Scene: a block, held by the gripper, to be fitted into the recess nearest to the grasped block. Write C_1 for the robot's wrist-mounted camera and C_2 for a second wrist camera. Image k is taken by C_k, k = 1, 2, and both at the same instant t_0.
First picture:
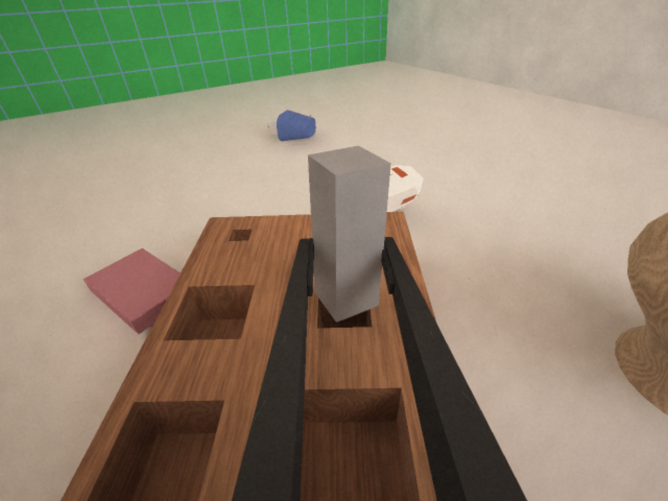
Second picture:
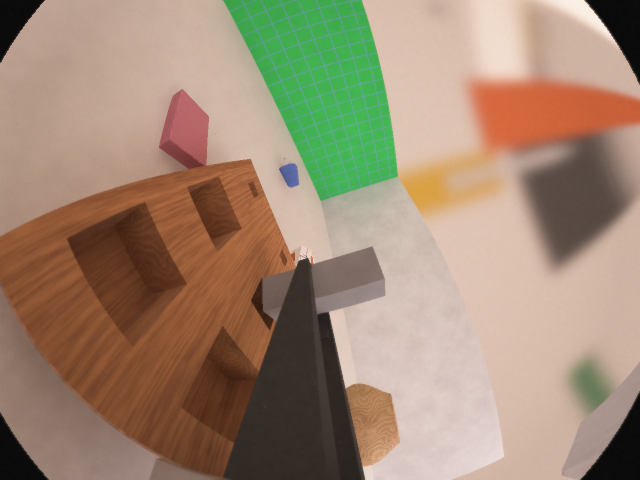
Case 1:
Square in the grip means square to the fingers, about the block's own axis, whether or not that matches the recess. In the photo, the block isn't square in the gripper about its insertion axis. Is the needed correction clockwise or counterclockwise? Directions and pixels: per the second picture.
Clockwise
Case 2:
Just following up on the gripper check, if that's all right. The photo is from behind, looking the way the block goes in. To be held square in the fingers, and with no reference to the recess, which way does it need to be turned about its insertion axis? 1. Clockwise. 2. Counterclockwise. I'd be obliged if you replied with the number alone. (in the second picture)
1
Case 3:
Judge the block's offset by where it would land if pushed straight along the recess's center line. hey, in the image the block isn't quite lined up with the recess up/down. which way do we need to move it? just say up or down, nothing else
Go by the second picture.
down
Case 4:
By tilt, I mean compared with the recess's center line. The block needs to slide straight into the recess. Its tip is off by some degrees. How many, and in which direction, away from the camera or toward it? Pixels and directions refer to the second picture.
3 degrees, toward the camera.
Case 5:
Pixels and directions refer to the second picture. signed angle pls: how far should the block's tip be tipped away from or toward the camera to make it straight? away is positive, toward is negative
+3°
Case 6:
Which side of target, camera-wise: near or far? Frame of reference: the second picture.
Far.
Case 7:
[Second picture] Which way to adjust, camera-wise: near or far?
Near.
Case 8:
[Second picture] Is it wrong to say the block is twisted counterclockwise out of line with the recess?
No
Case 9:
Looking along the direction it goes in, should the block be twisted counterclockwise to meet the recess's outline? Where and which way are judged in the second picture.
No.
